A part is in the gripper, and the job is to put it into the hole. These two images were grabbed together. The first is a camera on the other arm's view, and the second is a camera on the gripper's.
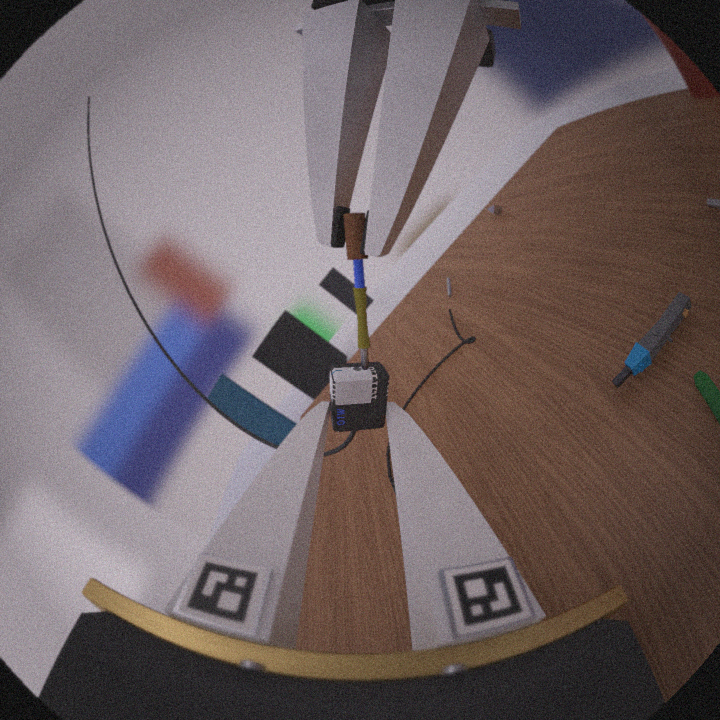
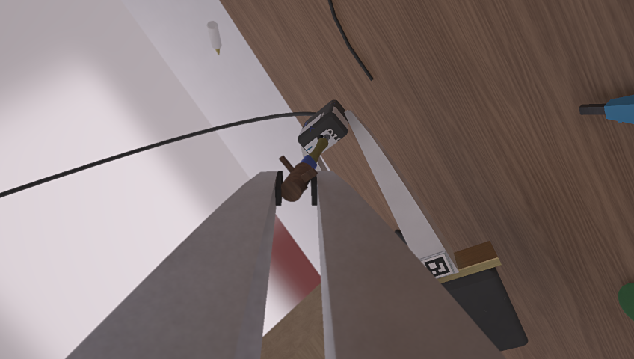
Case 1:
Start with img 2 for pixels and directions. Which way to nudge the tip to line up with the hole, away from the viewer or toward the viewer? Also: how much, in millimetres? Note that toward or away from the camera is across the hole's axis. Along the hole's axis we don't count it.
2.0 mm away
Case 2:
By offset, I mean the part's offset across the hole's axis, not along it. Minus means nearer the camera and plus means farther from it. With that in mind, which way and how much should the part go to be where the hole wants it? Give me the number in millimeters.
+2.0 mm
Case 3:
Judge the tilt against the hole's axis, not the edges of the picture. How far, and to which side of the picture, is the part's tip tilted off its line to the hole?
7.1° to the right
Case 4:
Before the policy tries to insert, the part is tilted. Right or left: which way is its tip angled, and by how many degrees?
Right, 7.1 degrees
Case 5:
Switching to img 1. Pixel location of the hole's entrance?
[357, 368]
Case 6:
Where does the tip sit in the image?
[365, 368]
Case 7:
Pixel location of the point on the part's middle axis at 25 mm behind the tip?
[362, 317]
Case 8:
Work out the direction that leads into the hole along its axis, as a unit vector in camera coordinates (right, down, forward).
[-0.03, 0.89, 0.45]
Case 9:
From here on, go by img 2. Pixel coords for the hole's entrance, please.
[320, 138]
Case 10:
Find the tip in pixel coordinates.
[327, 136]
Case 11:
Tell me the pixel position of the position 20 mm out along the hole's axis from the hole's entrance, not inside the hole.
[317, 150]
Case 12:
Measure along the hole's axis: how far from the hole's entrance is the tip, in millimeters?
0.5 mm
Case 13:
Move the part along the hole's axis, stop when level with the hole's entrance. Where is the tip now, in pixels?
[327, 136]
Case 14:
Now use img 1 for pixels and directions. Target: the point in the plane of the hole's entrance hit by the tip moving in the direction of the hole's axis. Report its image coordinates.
[365, 369]
